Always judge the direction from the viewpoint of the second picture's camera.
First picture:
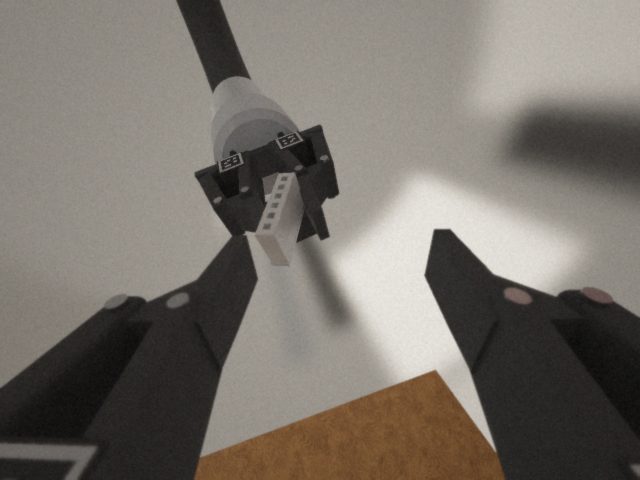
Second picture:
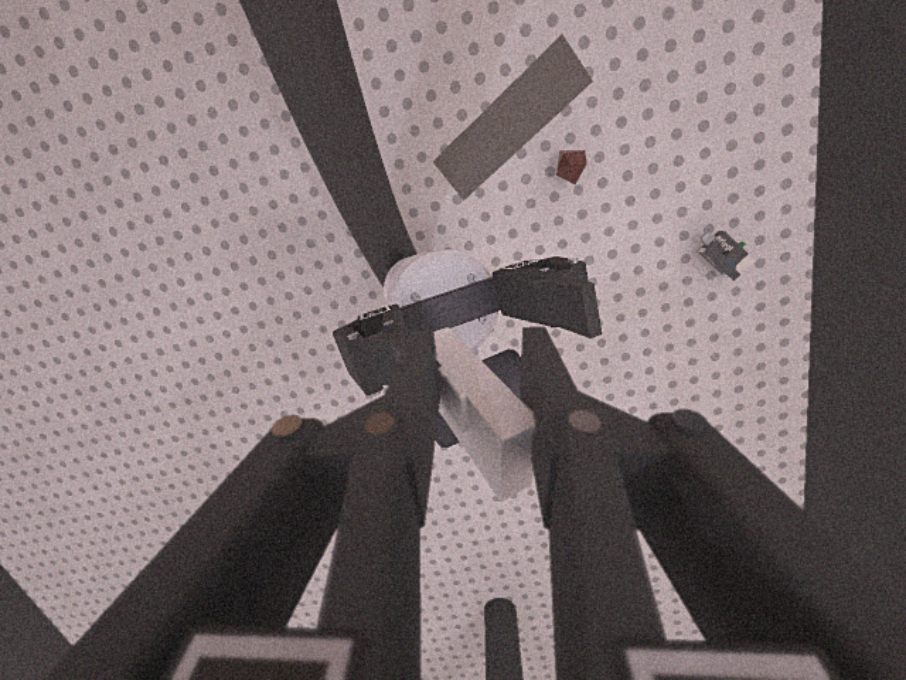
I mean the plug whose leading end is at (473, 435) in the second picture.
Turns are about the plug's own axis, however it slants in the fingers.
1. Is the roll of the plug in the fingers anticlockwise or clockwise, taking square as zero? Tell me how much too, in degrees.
Anticlockwise, 30 deg
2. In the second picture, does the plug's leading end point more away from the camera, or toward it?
Away
